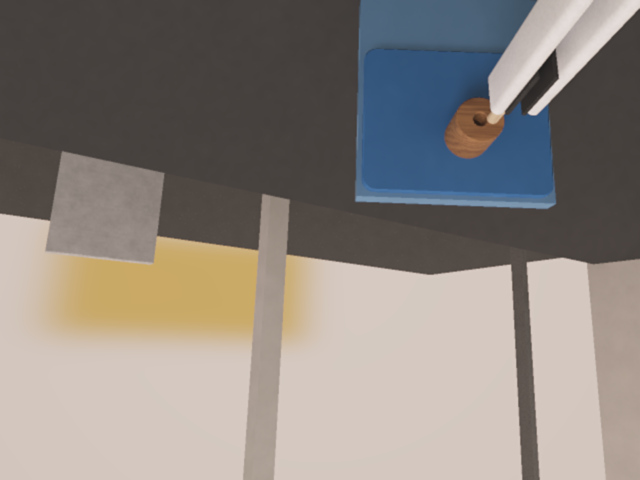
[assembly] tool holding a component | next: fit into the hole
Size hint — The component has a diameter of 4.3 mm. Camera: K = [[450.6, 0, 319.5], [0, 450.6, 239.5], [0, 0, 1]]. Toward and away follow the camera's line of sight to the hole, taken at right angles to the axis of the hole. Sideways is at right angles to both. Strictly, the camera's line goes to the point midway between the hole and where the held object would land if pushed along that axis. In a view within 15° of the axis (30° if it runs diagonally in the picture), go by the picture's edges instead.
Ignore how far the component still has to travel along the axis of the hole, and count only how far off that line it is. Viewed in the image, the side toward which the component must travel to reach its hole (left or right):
Left
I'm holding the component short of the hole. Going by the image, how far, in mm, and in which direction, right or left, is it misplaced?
3.7 mm, right
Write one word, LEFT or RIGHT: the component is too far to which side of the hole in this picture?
RIGHT
